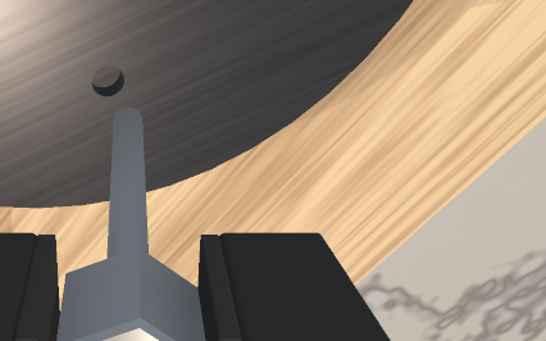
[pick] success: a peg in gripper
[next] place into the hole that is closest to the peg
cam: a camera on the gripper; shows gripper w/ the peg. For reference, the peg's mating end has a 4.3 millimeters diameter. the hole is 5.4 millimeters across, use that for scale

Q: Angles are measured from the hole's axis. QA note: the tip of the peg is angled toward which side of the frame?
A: Right
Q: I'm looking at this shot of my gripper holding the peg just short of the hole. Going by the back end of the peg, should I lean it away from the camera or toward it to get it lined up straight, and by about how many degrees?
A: Away from the camera, 16°
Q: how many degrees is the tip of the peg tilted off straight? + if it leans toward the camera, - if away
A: -16°
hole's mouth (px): (108, 81)
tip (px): (128, 121)
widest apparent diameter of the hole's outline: 34 px
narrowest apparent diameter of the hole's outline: 29 px
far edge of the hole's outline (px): (114, 94)
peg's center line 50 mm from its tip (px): (127, 304)
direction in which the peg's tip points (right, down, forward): [0.00, -0.51, 0.86]
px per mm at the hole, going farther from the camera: 5.5
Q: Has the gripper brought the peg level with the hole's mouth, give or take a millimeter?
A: no
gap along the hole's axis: 13 mm
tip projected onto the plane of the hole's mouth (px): (109, 78)
